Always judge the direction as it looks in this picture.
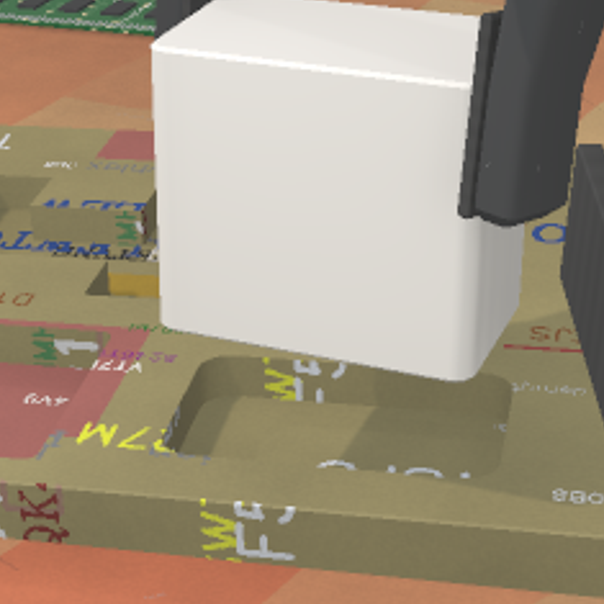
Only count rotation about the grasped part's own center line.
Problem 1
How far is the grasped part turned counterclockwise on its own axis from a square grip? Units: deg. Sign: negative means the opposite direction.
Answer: +24

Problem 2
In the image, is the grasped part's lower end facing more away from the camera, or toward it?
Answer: away
